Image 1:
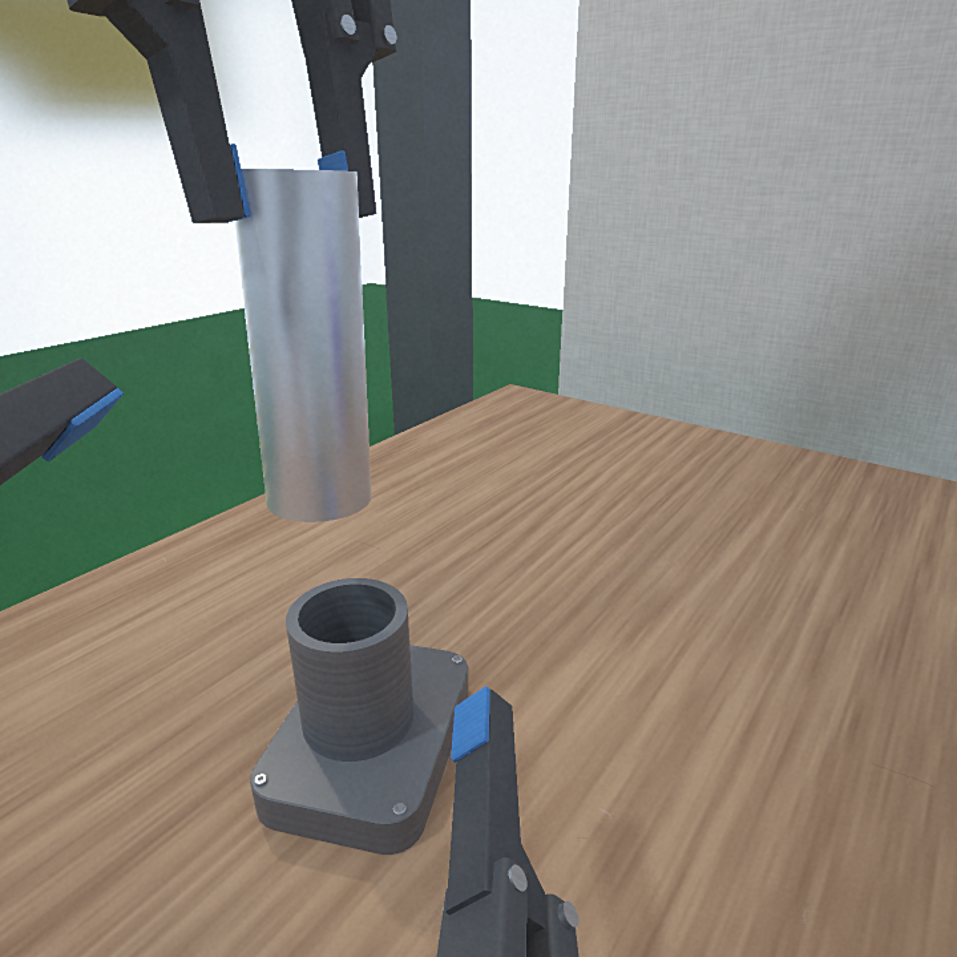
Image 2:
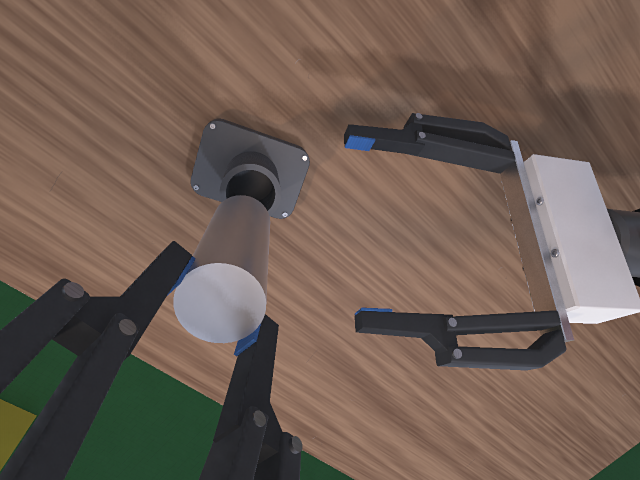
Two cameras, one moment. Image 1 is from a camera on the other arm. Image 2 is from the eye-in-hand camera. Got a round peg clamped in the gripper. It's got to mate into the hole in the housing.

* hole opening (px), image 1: [347, 611]
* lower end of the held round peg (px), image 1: [319, 498]
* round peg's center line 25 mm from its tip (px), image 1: [313, 421]
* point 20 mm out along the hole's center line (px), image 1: [342, 560]
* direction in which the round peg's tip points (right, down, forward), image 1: [-0.02, 0.92, 0.40]
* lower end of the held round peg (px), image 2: [242, 222]
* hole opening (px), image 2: [250, 194]
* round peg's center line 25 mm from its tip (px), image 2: [238, 237]
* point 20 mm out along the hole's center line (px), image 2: [250, 203]
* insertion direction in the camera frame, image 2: [-0.14, -0.37, 0.92]
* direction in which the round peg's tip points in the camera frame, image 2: [-0.10, -0.35, 0.93]
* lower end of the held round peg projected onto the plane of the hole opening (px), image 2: [244, 202]
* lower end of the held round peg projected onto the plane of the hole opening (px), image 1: [332, 605]
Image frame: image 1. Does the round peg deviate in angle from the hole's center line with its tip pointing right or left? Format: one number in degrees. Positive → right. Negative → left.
-2
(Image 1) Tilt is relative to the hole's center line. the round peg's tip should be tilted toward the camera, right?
no
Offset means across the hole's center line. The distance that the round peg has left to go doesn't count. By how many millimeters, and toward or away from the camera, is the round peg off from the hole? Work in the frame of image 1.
5.0 mm away from the camera.
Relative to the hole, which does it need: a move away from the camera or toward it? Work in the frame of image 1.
toward
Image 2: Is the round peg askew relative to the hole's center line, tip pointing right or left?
right
